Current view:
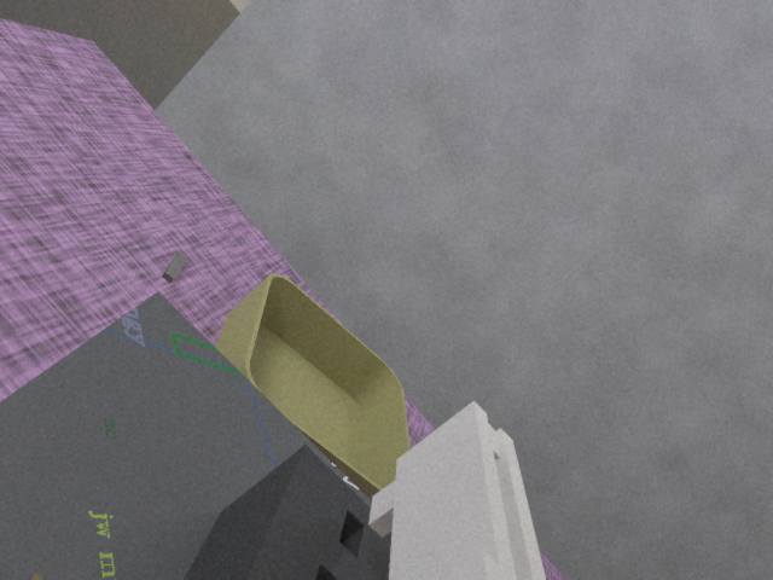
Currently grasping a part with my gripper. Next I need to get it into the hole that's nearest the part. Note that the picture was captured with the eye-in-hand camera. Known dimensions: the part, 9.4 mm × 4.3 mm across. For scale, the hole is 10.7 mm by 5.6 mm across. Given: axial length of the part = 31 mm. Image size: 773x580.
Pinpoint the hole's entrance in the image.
(353, 533)
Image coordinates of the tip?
(377, 516)
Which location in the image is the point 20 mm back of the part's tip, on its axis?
(448, 467)
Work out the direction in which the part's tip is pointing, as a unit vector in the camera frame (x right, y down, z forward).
[-0.73, 0.61, 0.29]
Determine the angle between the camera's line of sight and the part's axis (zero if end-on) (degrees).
61
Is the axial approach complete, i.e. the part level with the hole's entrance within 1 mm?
No
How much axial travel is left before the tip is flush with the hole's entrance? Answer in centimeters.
0.75 cm
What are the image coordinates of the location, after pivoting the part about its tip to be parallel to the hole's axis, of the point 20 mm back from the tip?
(447, 466)
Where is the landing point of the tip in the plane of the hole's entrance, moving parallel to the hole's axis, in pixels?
(352, 534)
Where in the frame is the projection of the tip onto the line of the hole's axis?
(377, 515)
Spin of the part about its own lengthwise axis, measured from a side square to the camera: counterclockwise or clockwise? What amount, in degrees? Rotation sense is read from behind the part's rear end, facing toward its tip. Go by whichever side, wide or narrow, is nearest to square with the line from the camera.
29 degrees counterclockwise
